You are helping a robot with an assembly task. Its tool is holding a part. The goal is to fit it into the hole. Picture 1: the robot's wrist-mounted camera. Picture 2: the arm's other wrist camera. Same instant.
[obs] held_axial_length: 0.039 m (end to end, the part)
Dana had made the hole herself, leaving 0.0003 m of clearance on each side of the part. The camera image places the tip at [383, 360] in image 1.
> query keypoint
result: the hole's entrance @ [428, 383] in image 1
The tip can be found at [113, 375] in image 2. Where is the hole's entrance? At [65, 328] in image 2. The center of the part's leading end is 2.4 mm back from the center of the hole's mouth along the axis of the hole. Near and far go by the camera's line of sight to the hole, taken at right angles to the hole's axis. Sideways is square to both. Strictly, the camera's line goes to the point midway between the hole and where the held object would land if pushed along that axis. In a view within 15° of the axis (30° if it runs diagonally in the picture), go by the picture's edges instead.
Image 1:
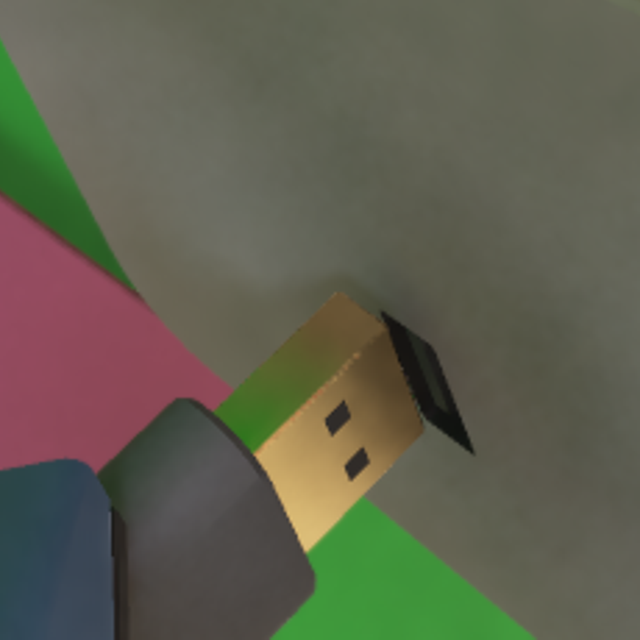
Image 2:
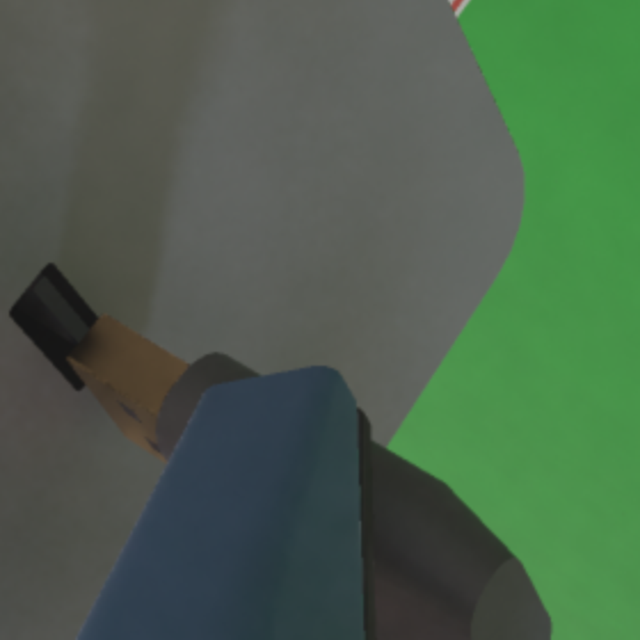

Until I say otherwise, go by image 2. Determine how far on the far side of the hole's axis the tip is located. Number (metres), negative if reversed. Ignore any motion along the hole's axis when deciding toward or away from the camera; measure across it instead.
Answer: 0.0053
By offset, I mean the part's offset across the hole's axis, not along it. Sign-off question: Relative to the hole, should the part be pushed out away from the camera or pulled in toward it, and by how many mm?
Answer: In toward the camera, 5.3 mm
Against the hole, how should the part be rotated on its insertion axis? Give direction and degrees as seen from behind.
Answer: Anticlockwise 3°
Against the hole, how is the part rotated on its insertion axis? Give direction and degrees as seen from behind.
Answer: Clockwise 3°
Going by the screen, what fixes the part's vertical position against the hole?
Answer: Bring it higher
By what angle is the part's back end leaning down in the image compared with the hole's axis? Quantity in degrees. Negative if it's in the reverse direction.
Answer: 0
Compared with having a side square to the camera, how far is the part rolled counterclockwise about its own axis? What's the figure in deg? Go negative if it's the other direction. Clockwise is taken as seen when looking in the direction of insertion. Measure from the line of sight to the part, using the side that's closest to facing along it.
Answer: -13
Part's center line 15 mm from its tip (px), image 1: [218, 525]
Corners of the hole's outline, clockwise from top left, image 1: [378, 307], [433, 346], [477, 458], [423, 417]
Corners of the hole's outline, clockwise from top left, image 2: [50, 259], [119, 342], [79, 394], [6, 313]
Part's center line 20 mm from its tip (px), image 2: [296, 491]
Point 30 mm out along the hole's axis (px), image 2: [351, 507]
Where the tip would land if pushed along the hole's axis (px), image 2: [94, 362]
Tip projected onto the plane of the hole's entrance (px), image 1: [408, 335]
